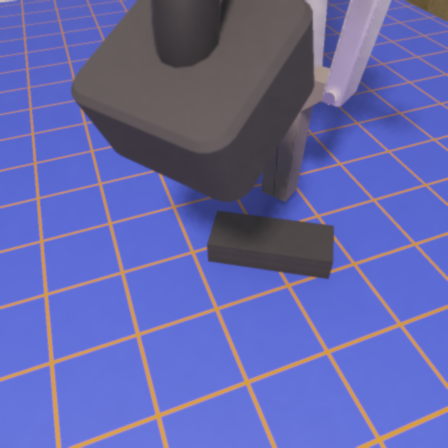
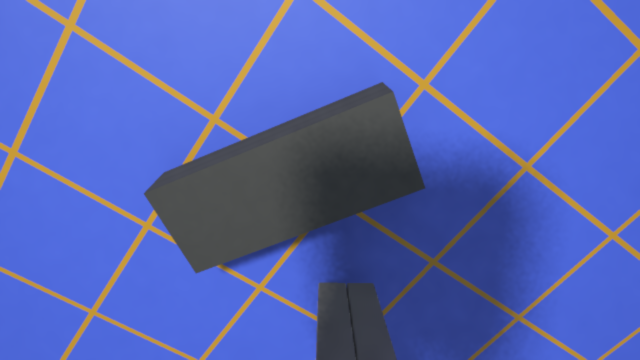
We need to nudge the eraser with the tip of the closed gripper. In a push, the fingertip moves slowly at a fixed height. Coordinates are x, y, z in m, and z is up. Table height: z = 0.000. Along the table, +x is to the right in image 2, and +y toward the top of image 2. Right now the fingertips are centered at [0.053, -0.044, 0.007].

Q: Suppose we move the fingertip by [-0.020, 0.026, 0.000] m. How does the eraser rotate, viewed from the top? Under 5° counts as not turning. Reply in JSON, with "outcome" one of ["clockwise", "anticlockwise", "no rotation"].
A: {"outcome": "clockwise"}
